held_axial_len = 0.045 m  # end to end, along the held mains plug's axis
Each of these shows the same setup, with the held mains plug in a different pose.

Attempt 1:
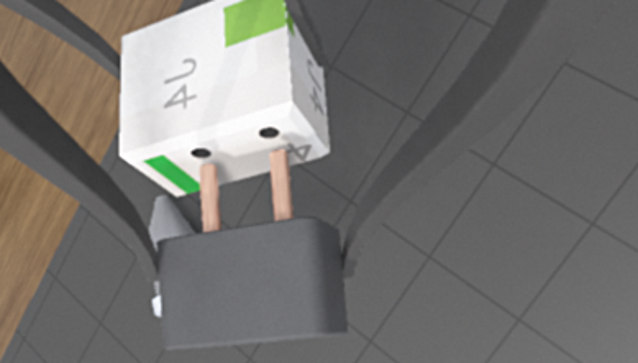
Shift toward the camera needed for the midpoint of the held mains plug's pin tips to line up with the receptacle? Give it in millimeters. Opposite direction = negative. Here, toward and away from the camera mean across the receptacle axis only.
-0.5

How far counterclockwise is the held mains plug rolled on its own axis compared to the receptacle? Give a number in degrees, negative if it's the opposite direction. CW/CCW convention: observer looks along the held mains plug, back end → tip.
-2

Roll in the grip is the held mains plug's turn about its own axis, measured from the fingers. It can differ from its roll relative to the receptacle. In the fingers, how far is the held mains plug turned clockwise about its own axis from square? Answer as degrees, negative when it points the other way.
-23

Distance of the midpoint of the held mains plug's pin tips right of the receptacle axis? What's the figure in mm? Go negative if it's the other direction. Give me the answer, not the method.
1.8
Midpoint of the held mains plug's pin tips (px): [242, 158]

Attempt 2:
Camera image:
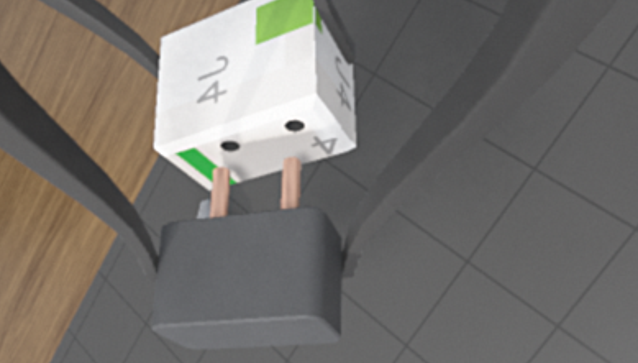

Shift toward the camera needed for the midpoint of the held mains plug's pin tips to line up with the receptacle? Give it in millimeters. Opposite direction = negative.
1.7

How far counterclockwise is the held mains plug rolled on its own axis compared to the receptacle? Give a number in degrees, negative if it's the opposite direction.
-10

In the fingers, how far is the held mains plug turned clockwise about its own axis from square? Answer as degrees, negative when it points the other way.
-21

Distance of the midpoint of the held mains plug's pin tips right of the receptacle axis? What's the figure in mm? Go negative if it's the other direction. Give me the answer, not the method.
-1.2
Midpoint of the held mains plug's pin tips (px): [256, 165]

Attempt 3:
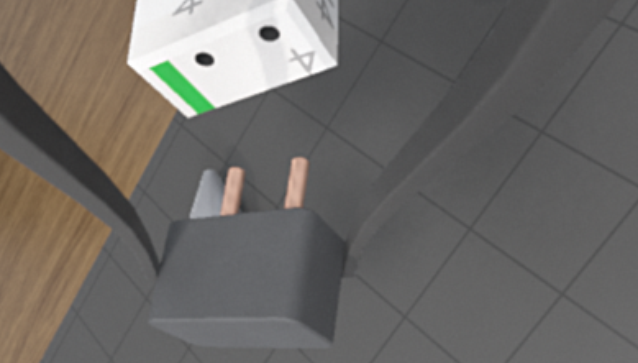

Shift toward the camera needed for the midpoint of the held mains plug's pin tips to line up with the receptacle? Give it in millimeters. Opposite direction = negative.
13.9

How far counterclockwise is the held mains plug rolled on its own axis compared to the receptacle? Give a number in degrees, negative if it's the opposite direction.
-1

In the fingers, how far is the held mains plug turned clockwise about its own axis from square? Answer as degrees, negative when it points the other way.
-31

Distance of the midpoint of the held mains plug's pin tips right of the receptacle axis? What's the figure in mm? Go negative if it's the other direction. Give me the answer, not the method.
10.0
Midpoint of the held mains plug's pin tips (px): [268, 165]

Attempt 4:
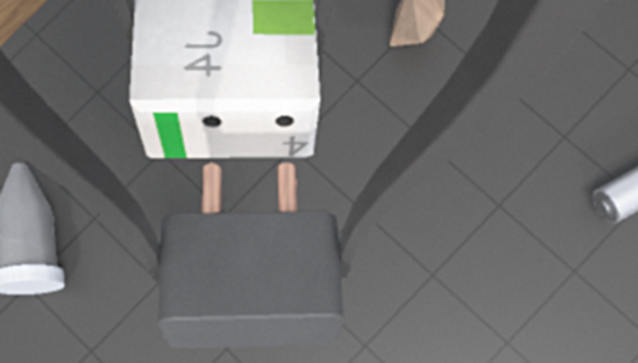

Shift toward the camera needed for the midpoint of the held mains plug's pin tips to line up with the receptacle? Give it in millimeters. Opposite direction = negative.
0.0

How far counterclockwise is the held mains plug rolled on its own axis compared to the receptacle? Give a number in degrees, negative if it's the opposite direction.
0

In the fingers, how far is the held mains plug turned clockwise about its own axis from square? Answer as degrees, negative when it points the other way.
0

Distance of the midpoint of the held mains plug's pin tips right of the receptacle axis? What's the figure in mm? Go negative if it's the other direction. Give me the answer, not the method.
0.0
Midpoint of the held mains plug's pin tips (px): [249, 166]

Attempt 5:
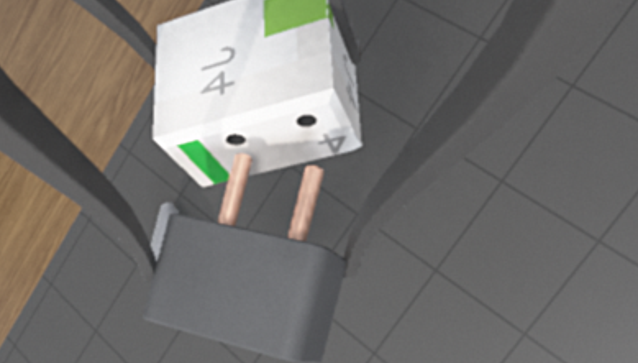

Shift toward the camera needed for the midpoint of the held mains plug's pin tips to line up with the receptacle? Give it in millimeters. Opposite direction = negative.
-0.8

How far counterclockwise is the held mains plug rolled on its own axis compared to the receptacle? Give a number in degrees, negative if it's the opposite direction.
-3

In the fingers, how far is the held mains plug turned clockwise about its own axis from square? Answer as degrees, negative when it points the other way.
-23

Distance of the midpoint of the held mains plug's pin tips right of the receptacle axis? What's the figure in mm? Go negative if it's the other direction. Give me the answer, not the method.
1.9
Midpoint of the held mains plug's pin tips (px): [279, 161]

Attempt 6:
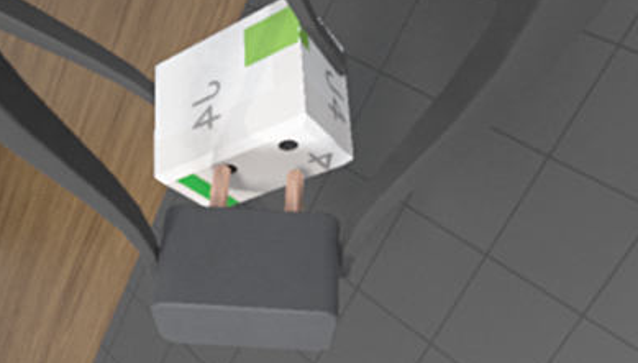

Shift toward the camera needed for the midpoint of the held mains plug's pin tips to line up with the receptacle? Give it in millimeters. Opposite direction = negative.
2.3

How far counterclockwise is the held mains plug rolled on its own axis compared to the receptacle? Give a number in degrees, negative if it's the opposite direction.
-34

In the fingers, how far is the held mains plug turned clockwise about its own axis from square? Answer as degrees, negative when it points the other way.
0

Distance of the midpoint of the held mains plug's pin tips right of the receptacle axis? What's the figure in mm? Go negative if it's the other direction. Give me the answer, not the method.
0.3
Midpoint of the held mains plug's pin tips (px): [258, 171]

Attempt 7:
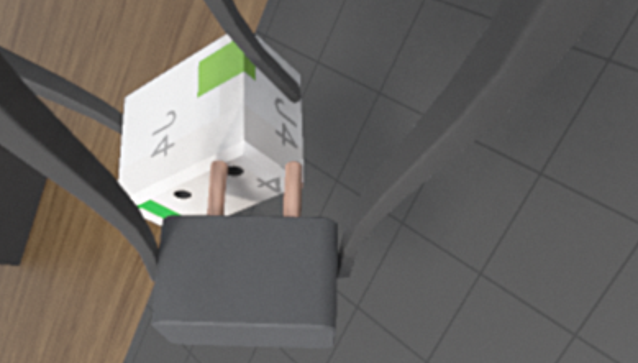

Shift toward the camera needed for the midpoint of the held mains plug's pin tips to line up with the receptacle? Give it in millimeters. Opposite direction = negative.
-11.6

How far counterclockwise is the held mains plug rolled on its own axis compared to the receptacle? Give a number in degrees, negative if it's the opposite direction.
-35

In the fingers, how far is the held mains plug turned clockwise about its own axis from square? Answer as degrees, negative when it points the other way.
-4

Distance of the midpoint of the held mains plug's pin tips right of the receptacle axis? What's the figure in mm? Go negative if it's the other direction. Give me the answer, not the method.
12.7
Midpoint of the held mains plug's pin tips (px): [256, 163]

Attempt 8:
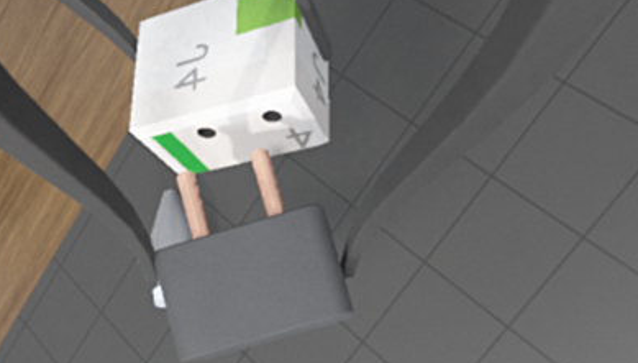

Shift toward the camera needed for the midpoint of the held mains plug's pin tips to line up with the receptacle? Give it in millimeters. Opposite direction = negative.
-5.1

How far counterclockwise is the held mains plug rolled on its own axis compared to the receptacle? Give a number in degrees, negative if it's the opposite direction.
-16

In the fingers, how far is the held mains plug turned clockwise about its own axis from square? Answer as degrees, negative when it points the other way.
-8

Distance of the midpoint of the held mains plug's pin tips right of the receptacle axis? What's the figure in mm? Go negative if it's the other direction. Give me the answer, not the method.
-3.8
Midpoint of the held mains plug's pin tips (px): [221, 162]
